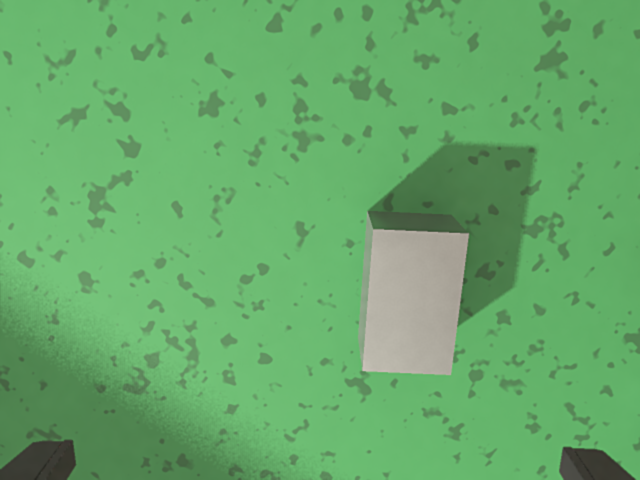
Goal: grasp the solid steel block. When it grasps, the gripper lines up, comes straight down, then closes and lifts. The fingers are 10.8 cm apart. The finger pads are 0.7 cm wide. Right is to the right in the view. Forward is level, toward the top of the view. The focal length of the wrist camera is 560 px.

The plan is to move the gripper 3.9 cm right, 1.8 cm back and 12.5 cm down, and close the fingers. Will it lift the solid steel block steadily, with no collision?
No.
